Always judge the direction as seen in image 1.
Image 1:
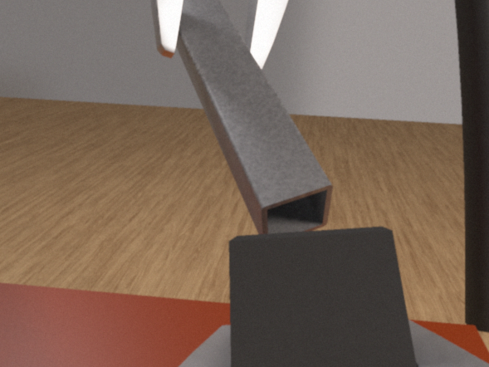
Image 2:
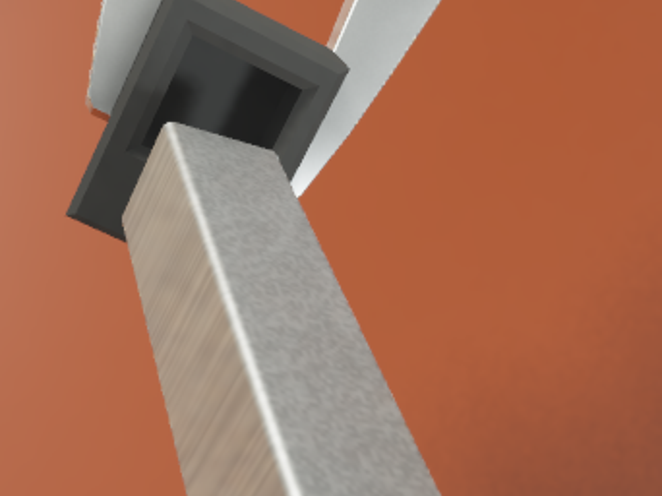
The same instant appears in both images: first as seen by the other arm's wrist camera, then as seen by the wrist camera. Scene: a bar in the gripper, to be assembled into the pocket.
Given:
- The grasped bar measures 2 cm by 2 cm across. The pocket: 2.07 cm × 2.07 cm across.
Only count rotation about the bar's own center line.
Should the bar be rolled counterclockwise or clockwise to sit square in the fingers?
Clockwise
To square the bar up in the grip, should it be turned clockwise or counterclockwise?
Clockwise
